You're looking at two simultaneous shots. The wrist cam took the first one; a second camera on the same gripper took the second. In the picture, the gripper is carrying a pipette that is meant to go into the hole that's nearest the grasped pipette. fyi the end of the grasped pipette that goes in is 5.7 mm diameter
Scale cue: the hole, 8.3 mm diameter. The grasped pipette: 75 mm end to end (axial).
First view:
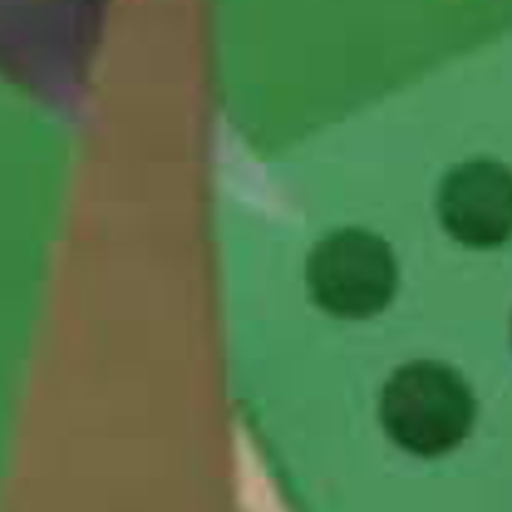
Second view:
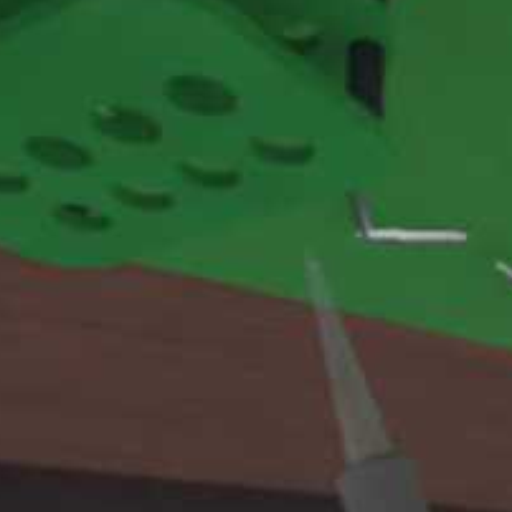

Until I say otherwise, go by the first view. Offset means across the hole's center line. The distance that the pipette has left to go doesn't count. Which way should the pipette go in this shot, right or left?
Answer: It should go right.
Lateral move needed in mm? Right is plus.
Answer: 4 mm
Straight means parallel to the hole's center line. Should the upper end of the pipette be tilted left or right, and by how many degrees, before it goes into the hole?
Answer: Right, 18 degrees
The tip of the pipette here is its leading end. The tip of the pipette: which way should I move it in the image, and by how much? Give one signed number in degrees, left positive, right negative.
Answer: 18°
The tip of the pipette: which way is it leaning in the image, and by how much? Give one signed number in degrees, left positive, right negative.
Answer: -18°
